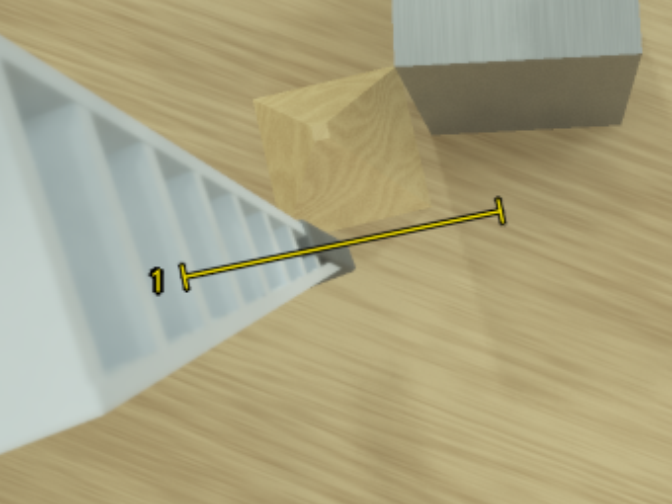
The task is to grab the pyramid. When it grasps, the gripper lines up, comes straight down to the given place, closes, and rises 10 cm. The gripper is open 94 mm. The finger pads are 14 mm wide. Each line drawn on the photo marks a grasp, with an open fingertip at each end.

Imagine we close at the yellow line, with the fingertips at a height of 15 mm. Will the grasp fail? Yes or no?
Yes
